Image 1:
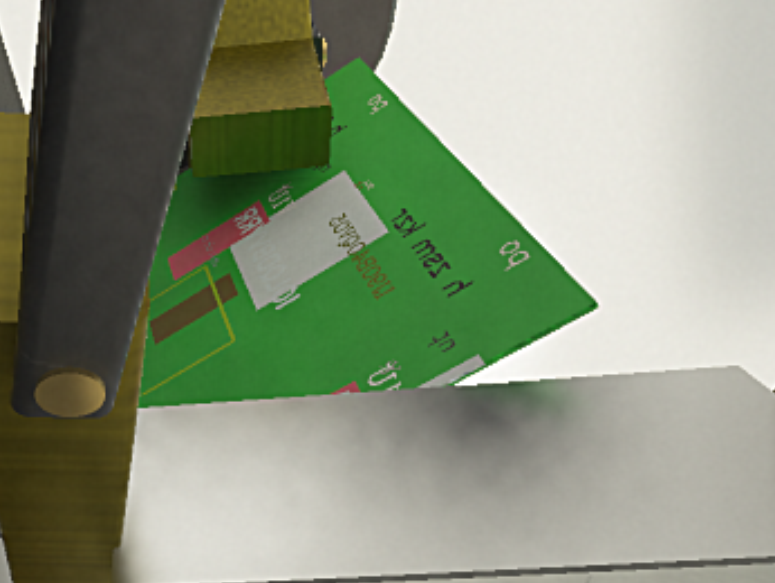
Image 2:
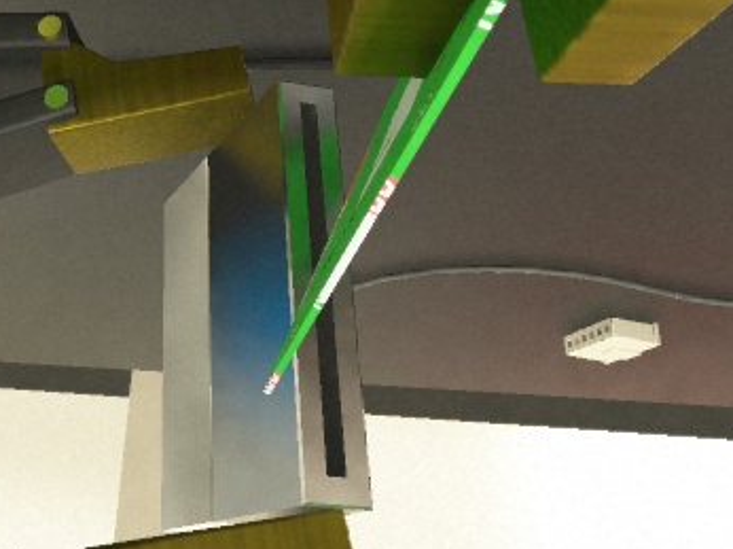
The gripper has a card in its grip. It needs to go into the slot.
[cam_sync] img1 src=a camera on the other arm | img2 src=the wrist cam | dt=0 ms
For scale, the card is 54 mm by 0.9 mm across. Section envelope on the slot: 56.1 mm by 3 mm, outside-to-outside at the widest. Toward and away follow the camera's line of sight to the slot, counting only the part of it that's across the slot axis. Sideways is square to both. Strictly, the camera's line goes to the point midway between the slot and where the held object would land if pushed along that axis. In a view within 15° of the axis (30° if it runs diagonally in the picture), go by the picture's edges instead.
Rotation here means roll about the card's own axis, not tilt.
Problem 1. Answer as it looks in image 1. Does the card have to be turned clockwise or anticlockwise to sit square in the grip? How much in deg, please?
27.5 degrees clockwise
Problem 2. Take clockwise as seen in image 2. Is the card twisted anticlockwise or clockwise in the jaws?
clockwise
